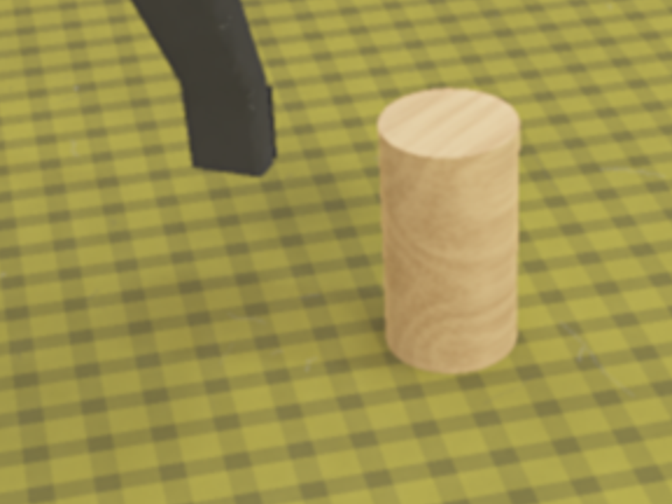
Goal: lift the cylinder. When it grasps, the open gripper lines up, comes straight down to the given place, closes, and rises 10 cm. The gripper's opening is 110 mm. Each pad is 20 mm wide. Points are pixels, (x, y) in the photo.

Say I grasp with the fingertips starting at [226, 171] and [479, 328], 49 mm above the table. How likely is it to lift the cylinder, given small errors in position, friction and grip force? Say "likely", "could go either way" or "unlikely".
unlikely
